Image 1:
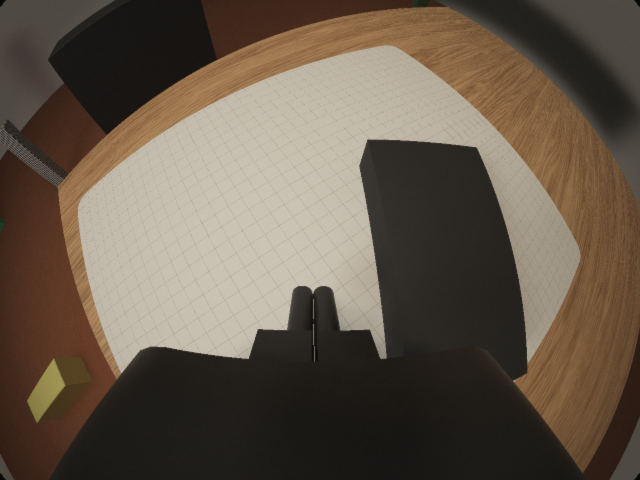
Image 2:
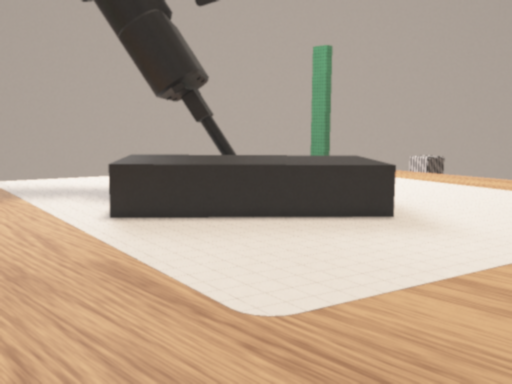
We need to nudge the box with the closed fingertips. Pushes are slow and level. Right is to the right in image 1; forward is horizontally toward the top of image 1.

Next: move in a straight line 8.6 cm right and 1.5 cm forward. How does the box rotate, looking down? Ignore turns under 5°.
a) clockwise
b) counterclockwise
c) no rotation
c

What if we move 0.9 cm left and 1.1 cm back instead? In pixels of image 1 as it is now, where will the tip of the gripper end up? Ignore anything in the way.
(296, 313)

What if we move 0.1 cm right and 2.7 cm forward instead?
(315, 249)

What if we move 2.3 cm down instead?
(312, 297)

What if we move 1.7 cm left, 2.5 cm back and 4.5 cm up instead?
(270, 345)

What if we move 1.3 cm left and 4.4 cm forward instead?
(293, 223)

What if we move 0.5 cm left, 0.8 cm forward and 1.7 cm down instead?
(304, 284)
